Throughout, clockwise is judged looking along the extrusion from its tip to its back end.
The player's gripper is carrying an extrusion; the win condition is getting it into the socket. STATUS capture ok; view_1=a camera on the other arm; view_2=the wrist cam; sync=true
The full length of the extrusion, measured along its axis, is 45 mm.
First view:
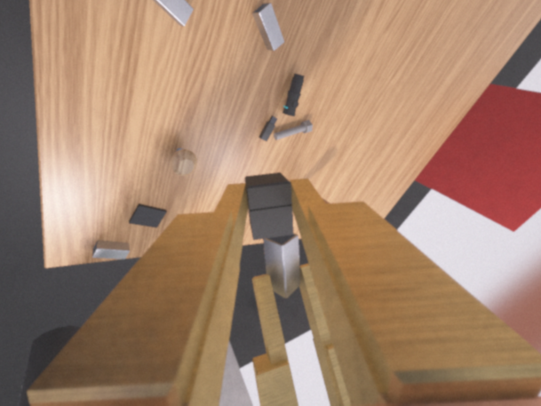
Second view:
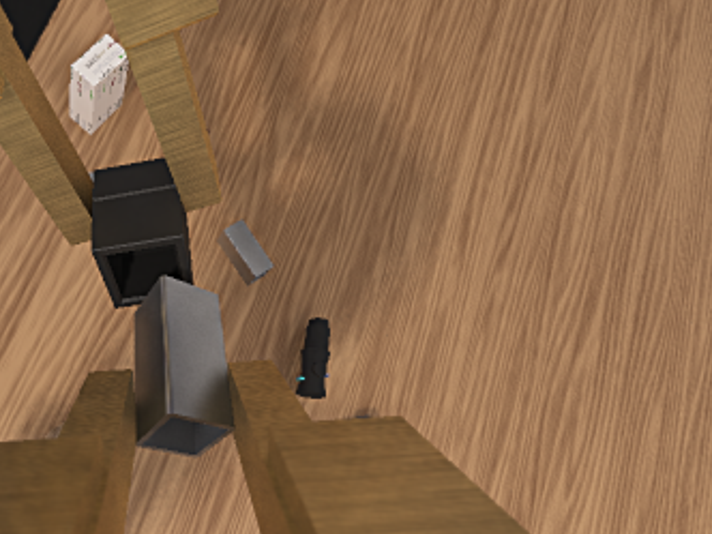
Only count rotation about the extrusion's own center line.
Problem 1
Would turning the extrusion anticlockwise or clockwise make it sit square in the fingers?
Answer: clockwise
